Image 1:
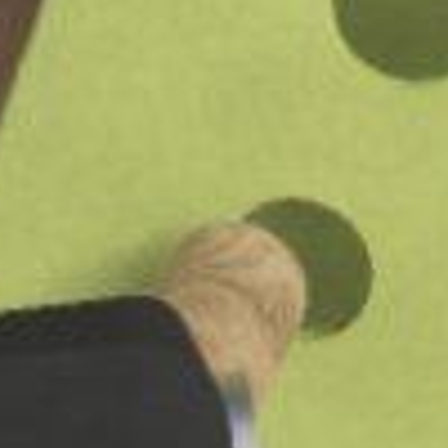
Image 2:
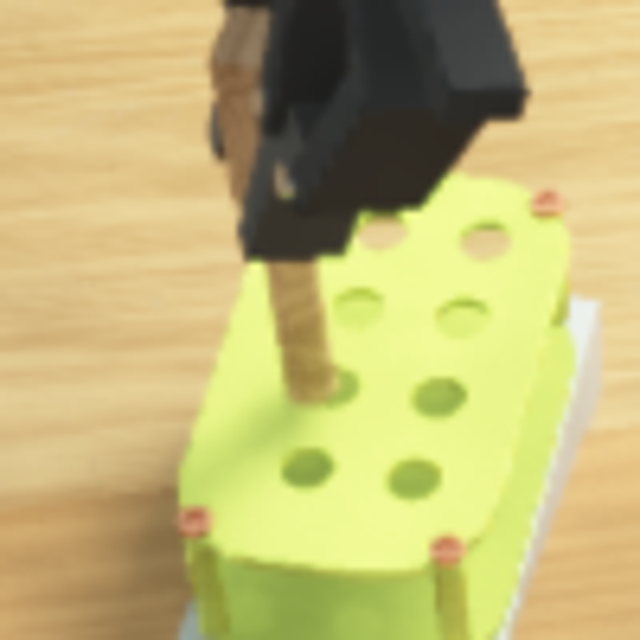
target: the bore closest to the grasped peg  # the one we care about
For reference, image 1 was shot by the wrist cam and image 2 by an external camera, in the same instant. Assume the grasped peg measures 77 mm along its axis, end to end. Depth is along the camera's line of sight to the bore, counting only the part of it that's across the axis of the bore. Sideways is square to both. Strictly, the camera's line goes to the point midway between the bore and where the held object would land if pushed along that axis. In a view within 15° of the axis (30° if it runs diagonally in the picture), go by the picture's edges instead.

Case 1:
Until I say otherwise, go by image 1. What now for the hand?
Tilt the grasped peg's tail end 4° closer to the camera, pivoting on its leading end. Move the grasped peg 2.6 mm right and 2.1 mm closer to the camera. Then guide it straight in.
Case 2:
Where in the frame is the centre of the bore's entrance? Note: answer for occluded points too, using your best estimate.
(297, 270)
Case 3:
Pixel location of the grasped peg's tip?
(235, 288)
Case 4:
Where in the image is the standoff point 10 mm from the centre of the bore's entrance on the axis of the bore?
(263, 333)
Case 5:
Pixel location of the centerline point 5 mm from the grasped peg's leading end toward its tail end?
(215, 325)
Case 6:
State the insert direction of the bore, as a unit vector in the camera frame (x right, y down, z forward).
[0.29, -0.22, 0.93]
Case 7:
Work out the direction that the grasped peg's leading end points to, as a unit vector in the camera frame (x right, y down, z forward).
[0.30, -0.29, 0.91]
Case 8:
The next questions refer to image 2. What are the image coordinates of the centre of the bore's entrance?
(332, 387)
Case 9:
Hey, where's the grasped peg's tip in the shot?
(311, 385)
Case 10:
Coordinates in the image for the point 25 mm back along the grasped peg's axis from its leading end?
(293, 279)
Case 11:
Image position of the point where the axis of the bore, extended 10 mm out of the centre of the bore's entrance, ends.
(326, 342)
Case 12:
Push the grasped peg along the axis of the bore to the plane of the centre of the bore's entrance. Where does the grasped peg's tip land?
(312, 394)
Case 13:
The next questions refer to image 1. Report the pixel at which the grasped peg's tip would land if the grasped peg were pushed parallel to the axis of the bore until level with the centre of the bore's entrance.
(241, 277)
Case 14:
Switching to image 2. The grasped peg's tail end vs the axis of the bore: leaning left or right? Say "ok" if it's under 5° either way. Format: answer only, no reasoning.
ok
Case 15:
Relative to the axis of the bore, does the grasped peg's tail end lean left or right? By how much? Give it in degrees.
1° left
